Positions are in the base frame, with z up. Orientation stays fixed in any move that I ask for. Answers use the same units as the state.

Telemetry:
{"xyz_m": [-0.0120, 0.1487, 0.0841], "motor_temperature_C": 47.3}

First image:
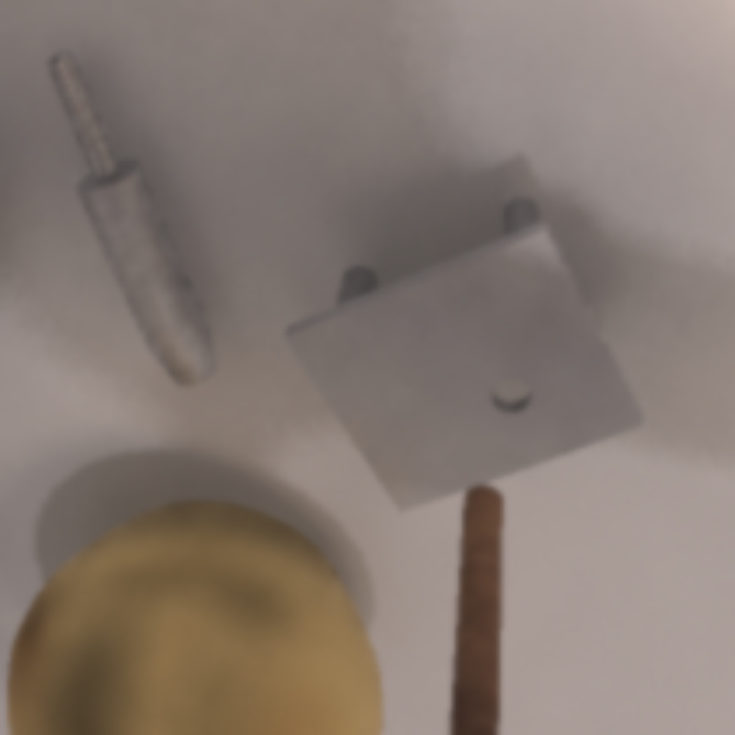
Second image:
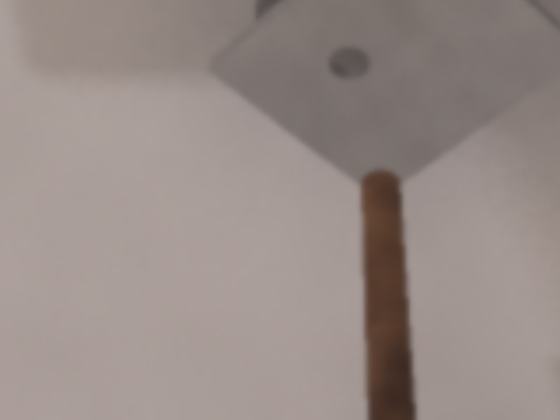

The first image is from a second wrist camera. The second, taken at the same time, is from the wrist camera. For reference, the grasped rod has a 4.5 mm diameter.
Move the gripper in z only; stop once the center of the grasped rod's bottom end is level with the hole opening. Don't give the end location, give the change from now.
[0.0000, 0.0000, -0.0220]

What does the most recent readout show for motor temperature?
47.3 C
